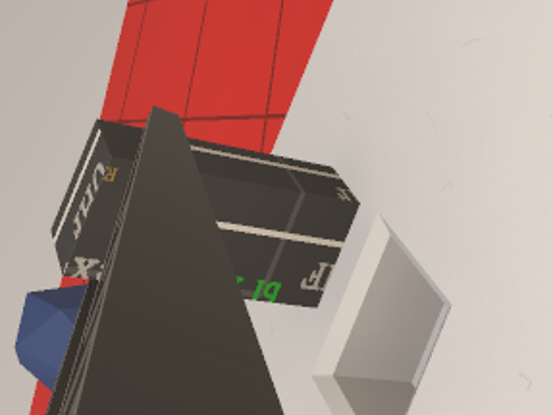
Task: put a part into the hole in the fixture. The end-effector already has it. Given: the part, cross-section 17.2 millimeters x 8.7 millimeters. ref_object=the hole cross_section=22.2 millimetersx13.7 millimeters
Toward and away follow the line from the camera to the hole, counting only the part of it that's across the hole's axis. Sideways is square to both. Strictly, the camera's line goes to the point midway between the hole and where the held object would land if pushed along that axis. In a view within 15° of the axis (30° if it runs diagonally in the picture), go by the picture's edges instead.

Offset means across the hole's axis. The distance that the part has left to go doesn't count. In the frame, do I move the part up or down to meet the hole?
down

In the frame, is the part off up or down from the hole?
up

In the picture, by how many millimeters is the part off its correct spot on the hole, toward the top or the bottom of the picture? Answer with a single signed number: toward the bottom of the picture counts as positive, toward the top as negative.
-12.2 mm

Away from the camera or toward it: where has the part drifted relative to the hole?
Away from it

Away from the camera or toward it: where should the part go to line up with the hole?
Toward it
